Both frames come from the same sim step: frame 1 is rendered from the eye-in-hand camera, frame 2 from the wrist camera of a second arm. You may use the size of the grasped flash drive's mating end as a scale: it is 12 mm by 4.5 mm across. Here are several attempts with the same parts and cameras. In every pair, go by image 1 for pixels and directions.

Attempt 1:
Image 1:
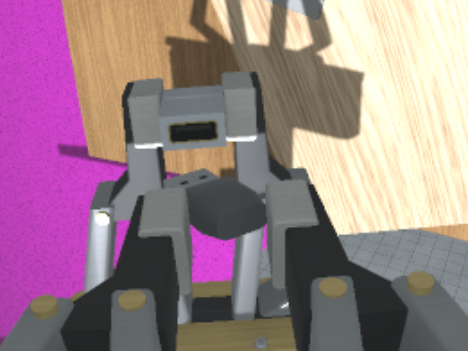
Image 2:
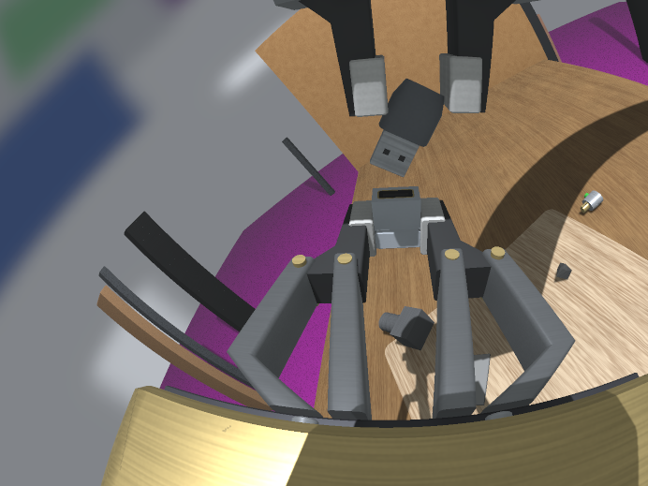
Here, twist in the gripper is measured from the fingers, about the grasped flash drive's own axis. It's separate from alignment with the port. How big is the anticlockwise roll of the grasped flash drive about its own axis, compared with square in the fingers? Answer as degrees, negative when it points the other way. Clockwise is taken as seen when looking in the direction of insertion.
2
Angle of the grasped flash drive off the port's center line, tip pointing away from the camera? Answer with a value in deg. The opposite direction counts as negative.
12
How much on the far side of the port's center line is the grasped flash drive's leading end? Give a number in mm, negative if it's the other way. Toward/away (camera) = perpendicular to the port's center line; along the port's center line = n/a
8
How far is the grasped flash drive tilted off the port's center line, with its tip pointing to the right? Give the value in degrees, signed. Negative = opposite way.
-26
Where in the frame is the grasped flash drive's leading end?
[185, 181]
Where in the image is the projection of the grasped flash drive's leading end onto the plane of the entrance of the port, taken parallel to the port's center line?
[186, 156]
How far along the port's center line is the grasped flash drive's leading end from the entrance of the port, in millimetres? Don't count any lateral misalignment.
14 mm

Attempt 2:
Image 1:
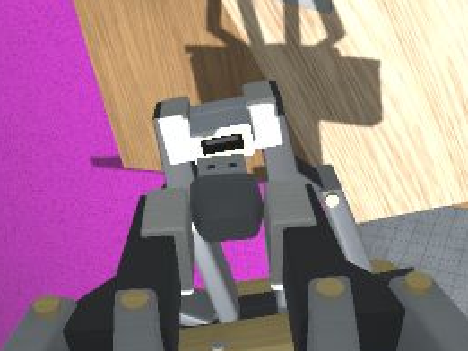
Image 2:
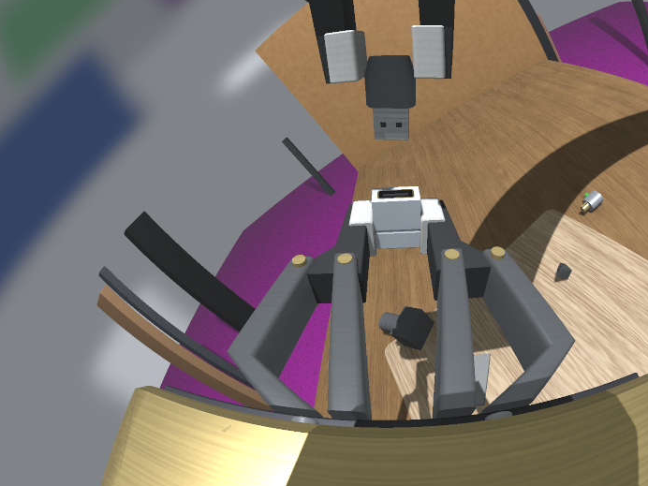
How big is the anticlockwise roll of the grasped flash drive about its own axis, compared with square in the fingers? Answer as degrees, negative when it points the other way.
0
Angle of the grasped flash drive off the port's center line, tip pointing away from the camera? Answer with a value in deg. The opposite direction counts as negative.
-2
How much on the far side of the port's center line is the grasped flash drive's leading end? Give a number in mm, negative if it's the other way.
-5
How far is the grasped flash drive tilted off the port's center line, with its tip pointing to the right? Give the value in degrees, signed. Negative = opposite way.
-2
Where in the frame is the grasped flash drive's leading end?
[220, 162]
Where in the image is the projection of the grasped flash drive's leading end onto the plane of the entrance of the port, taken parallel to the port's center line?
[218, 129]
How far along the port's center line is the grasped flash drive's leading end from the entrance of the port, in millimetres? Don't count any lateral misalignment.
20 mm

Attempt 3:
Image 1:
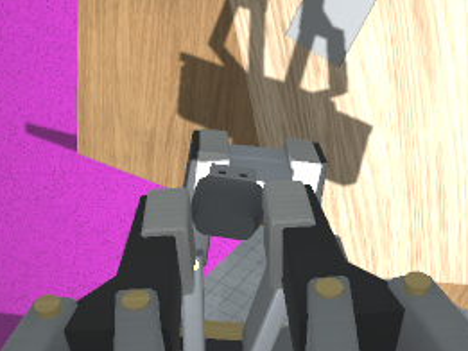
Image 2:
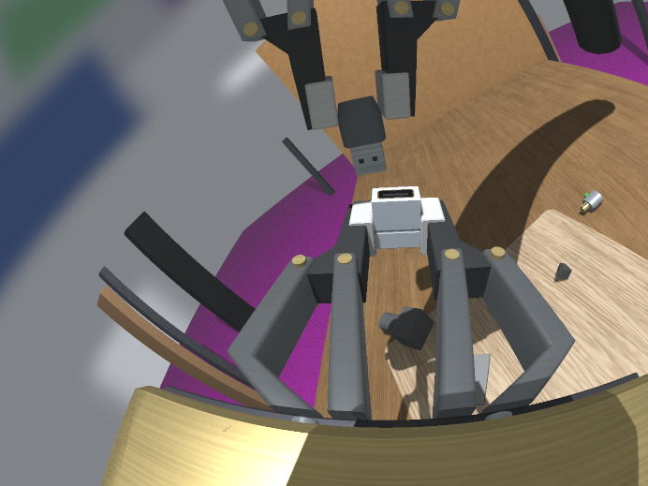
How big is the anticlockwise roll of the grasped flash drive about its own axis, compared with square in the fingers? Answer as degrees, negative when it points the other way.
-11
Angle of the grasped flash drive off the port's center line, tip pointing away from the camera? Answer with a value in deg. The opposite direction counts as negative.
8
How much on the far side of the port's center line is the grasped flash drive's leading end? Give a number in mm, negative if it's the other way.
-12
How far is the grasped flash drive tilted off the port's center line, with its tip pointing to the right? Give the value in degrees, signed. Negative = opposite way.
5
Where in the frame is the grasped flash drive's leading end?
[232, 173]
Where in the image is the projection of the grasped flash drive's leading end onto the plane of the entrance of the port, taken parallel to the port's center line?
[232, 164]
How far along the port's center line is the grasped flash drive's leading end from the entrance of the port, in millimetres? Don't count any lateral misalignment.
5 mm
